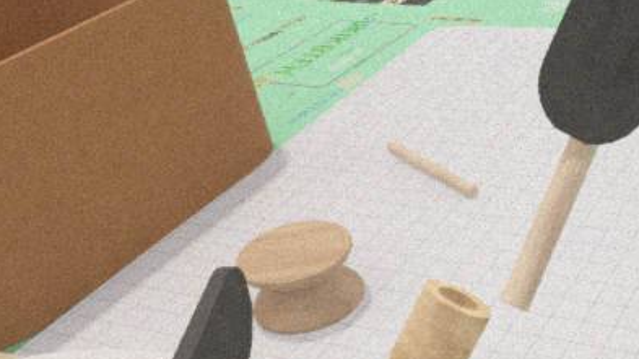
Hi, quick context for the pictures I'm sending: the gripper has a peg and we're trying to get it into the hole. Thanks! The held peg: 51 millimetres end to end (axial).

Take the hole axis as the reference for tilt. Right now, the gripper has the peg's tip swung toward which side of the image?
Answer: Right
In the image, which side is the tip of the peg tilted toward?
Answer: Right
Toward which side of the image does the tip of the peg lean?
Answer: Right
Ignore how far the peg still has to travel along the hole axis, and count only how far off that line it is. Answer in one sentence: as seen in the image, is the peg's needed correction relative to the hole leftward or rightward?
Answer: Its needed correction is leftward.
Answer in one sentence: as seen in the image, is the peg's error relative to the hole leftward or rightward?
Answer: Its error is rightward.
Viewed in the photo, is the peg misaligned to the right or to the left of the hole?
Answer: Right
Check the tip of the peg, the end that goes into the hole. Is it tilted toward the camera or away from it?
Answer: Toward the camera
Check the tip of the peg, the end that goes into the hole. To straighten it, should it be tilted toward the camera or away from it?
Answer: Away from it
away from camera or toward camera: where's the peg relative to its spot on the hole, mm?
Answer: away from camera, 6.2 mm
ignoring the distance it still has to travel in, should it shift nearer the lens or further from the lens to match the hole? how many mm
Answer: nearer the lens, 6.2 mm
